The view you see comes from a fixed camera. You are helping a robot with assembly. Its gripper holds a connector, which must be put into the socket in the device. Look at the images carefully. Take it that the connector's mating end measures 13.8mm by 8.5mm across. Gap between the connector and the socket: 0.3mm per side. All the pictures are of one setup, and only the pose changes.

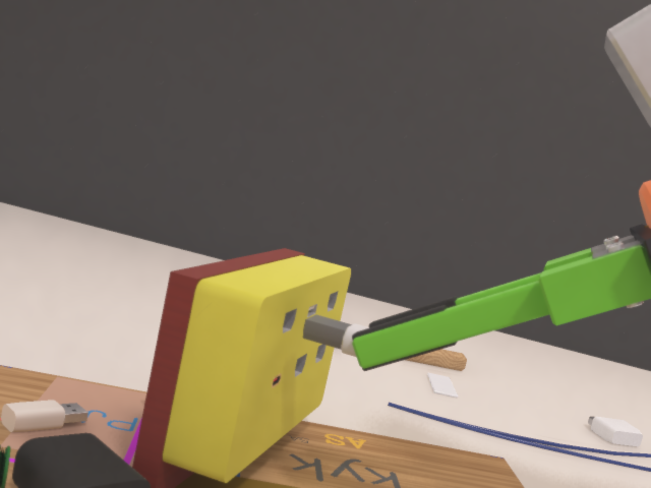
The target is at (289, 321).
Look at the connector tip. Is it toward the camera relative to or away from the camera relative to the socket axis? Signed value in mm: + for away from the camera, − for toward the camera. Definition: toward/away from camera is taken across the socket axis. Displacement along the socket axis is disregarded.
0.0
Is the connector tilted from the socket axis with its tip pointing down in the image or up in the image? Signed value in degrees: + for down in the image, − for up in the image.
0
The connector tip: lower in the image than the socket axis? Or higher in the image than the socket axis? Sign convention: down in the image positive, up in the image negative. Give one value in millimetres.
0.0

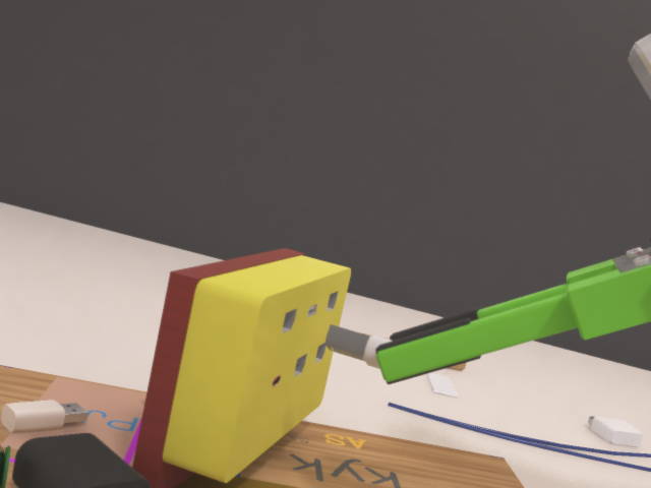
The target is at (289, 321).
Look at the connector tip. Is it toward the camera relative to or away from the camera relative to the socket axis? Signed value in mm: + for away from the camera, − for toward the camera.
2.1
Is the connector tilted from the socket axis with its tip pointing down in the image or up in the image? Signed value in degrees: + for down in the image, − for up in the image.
-1
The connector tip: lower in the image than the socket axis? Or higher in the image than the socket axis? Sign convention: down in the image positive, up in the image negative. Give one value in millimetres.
2.1

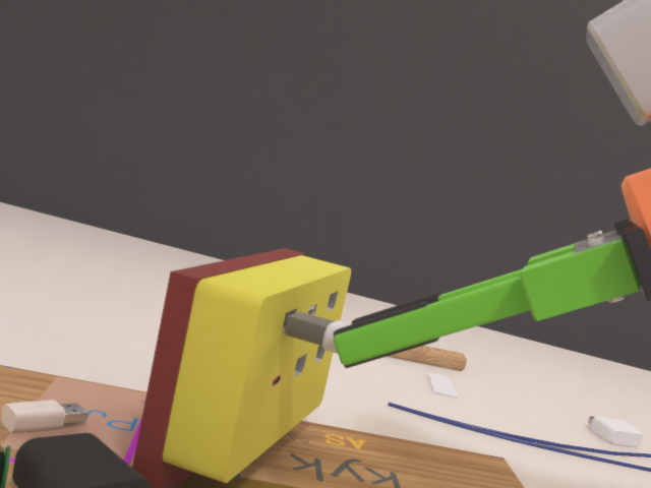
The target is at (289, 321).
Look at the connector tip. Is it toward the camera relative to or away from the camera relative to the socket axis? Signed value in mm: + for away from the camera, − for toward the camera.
-3.1
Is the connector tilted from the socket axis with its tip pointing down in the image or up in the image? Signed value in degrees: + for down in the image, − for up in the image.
0
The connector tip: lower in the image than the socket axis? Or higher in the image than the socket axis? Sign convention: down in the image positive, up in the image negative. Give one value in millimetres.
0.7

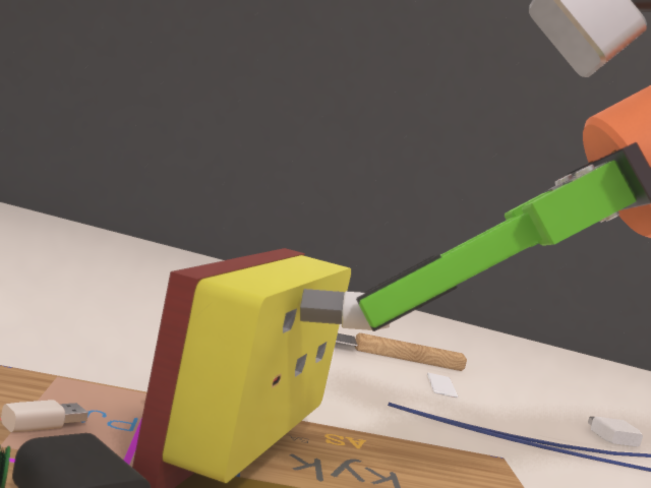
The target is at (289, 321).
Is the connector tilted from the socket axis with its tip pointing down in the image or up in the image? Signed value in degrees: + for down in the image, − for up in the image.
11
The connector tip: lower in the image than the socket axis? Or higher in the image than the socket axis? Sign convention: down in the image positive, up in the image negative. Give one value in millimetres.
-7.3

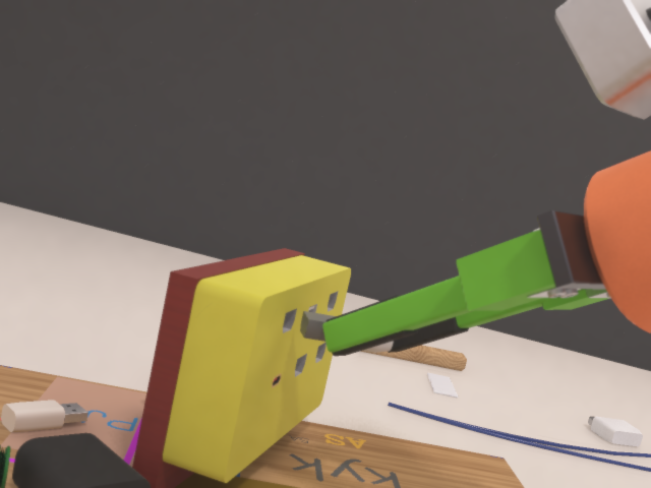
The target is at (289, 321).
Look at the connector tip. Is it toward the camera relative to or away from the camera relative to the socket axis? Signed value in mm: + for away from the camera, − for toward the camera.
-3.1
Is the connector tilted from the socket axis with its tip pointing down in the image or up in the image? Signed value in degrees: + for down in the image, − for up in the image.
6
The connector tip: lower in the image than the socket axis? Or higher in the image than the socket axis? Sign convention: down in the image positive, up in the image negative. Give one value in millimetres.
-0.1

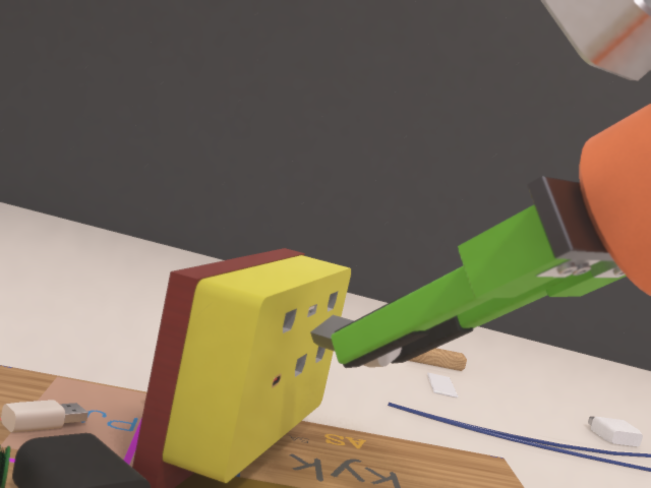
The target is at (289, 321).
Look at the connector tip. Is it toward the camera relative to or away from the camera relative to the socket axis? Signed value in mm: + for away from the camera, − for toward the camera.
3.5
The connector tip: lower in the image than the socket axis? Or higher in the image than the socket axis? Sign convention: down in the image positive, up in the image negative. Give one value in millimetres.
0.3

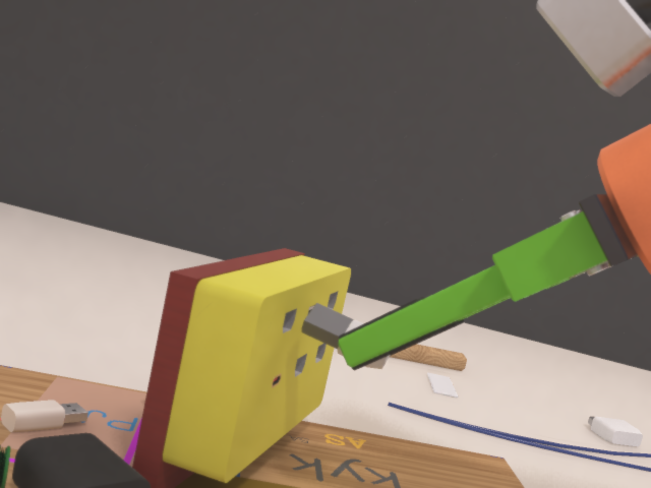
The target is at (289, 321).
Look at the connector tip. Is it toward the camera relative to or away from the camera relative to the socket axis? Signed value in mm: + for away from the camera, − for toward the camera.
3.2
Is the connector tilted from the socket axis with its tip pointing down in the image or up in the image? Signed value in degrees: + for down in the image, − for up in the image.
-9
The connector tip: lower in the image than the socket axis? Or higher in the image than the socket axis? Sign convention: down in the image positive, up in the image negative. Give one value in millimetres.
-3.1

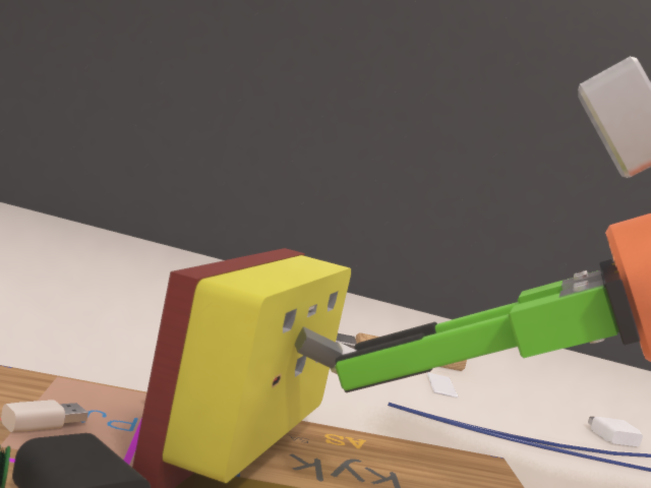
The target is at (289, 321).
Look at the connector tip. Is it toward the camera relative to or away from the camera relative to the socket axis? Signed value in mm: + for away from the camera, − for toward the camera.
10.4
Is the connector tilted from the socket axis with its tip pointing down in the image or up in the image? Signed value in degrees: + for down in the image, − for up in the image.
-9
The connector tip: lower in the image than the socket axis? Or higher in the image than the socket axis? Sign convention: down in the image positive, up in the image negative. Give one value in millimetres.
6.4
